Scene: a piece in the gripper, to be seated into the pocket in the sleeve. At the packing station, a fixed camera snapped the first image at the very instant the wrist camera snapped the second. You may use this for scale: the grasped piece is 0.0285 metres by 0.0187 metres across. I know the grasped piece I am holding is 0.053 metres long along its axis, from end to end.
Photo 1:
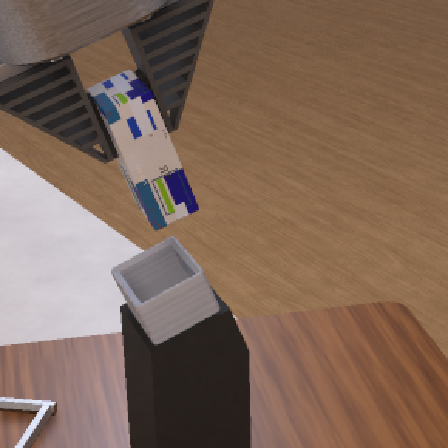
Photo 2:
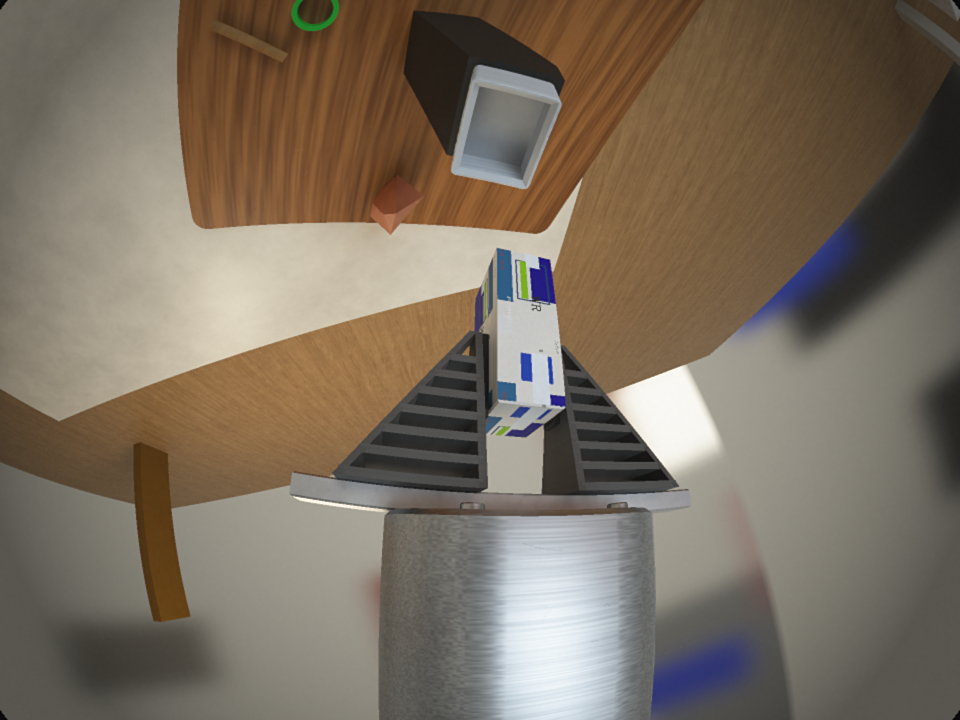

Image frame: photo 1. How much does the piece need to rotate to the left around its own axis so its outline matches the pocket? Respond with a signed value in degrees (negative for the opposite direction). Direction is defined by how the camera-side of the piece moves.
-1.6

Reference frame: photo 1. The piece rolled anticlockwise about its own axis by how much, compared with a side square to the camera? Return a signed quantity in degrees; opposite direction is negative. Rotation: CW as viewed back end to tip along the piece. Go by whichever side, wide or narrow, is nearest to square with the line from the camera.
+6.8

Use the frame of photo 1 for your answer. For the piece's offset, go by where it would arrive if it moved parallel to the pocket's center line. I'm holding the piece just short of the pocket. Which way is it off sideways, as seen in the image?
Right.

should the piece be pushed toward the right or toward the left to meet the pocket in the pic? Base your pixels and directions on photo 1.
toward the left

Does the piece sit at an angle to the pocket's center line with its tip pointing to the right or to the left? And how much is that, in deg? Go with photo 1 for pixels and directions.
Left, 1.5°

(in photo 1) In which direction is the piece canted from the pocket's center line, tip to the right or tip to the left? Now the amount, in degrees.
Left, 1.5°

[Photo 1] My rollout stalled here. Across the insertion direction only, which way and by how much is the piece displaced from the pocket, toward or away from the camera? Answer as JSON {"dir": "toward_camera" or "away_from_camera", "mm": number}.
{"dir": "toward_camera", "mm": 32.1}

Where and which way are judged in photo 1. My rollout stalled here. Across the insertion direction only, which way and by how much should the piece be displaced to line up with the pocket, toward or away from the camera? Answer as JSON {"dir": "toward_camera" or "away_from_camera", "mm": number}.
{"dir": "away_from_camera", "mm": 32.1}

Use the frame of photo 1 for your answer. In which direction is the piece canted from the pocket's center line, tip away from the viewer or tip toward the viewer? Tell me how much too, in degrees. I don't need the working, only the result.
Away, 1.4°

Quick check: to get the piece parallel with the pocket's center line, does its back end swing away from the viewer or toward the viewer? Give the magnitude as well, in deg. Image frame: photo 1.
Away, 1.4°

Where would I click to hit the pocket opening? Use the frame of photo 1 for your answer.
(155, 270)

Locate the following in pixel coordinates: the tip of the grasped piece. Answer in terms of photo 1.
(167, 207)

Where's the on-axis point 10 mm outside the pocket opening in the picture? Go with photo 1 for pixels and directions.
(146, 251)

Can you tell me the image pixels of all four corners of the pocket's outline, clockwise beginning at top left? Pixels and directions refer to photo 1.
(117, 268), (169, 240), (195, 271), (140, 301)

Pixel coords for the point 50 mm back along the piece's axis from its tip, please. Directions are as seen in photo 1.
(120, 96)

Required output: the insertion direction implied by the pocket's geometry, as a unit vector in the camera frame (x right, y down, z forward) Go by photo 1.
[0.34, 0.80, 0.49]

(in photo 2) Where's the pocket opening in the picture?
(502, 137)

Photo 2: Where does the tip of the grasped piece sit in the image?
(510, 279)

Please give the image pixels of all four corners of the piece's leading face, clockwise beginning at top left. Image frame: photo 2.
(497, 248), (548, 259), (520, 305), (477, 297)

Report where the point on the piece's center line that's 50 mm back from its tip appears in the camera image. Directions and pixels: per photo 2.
(514, 412)

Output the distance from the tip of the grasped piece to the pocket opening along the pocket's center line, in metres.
0.0404 m

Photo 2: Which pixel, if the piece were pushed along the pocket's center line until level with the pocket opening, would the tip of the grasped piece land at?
(508, 211)

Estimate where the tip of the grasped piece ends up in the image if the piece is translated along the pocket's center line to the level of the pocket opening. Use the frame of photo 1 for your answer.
(204, 288)

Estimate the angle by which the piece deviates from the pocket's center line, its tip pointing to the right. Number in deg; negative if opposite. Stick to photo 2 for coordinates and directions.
-0.8

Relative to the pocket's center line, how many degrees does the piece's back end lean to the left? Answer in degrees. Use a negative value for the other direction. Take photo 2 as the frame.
-0.8

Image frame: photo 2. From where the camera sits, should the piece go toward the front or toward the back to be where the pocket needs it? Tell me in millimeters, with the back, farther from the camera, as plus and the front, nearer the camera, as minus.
-35.6 mm

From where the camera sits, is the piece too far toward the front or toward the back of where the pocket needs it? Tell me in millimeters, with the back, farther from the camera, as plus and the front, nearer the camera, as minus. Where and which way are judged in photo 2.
+35.6 mm
